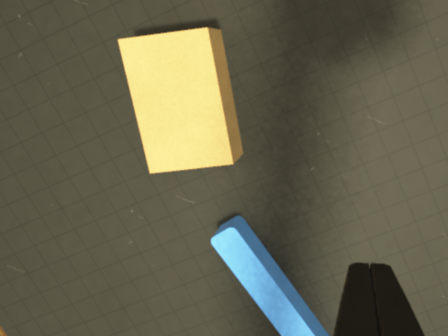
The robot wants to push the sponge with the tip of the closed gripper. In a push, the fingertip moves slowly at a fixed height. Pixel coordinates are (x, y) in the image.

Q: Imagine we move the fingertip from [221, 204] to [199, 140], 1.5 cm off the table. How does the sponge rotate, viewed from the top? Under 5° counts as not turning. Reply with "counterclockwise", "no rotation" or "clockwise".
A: no rotation
